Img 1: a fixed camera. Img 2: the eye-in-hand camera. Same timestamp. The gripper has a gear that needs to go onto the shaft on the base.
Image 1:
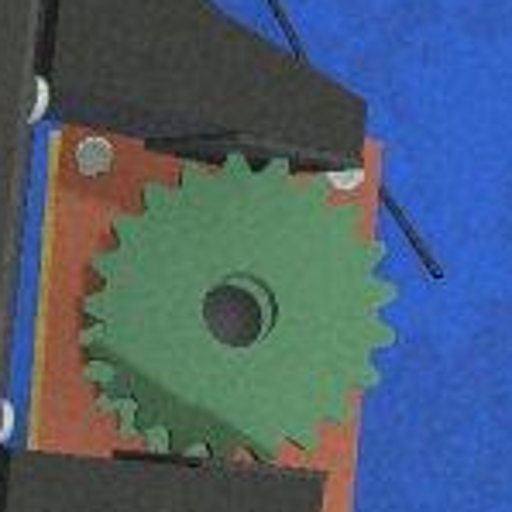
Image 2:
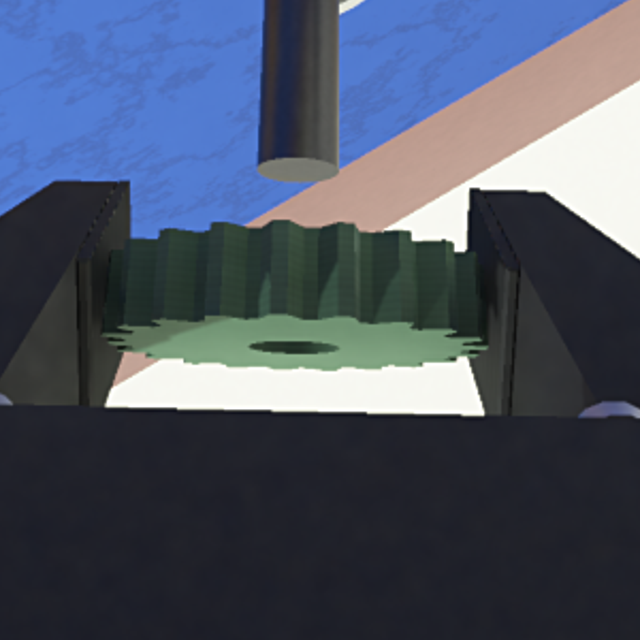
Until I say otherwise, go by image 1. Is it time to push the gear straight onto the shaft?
Yes. It's lined up and straight, so guide it straight on.
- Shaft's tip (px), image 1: (228, 319)
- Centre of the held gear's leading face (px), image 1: (235, 314)
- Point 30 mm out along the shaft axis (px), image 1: (248, 302)
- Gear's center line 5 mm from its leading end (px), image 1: (238, 311)
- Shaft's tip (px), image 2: (297, 170)
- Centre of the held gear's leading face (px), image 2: (295, 267)
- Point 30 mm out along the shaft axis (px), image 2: (291, 482)
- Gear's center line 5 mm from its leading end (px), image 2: (294, 318)
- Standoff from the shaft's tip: 10 mm
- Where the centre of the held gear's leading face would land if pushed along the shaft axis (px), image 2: (297, 170)
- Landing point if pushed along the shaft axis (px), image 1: (228, 319)

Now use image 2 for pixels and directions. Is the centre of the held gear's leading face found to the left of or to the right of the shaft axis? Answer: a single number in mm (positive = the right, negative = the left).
0
